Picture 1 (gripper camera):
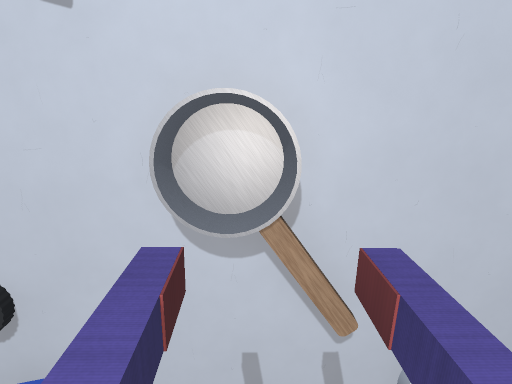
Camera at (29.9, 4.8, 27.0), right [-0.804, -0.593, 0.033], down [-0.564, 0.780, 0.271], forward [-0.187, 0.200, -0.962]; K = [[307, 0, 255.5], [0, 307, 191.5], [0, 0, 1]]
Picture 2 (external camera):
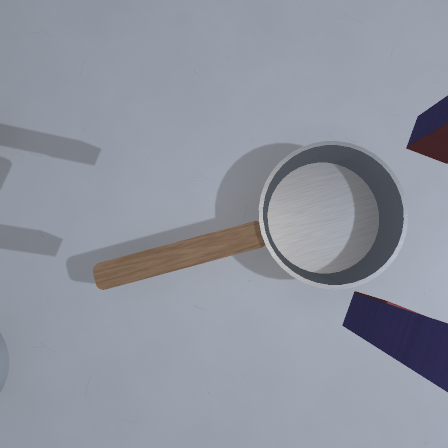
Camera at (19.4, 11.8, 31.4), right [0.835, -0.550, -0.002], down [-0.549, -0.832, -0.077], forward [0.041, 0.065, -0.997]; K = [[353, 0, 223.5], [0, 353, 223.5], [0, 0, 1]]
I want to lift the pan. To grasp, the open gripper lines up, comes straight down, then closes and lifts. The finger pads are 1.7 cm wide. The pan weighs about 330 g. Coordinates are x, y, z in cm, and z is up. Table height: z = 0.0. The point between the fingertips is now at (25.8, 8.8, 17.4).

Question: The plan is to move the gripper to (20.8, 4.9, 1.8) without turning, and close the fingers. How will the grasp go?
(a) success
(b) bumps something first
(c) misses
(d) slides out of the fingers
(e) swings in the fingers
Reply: b

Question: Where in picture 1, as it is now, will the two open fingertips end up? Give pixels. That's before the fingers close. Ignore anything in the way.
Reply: (295, 171) and (367, 172)
